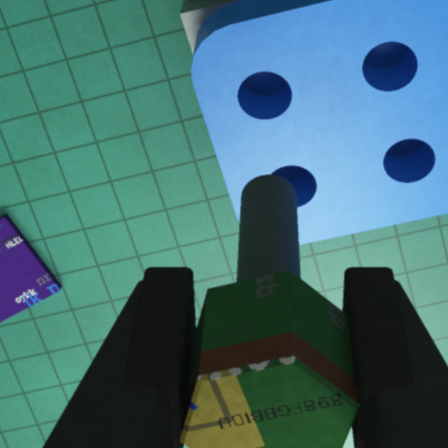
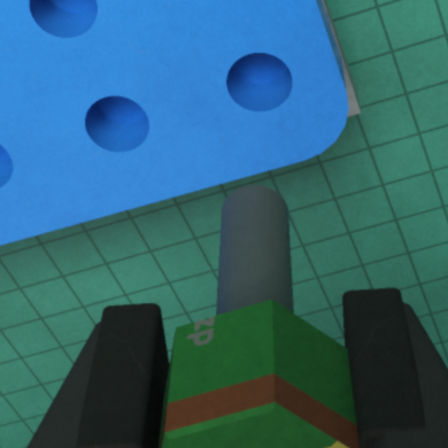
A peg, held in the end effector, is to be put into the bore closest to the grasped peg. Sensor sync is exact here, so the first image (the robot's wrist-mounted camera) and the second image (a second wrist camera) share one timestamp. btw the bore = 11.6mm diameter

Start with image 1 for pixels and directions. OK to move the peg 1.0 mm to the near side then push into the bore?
No. That move goes the wrong way. Shift the peg 1.0 mm to the far side. Then push it straight in.
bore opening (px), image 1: (264, 95)
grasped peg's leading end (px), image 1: (268, 198)
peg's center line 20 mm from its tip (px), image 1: (268, 276)
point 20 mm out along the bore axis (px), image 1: (266, 145)
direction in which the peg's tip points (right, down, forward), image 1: [0.00, -0.45, 0.90]
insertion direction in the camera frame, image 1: [-0.02, -0.45, 0.89]
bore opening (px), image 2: (259, 82)
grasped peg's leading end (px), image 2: (255, 213)
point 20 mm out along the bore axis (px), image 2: (257, 140)
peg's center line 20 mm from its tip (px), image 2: (254, 308)
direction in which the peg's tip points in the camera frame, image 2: [0.00, -0.45, 0.90]
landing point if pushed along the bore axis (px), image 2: (259, 87)
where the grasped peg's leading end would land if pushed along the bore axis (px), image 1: (265, 91)
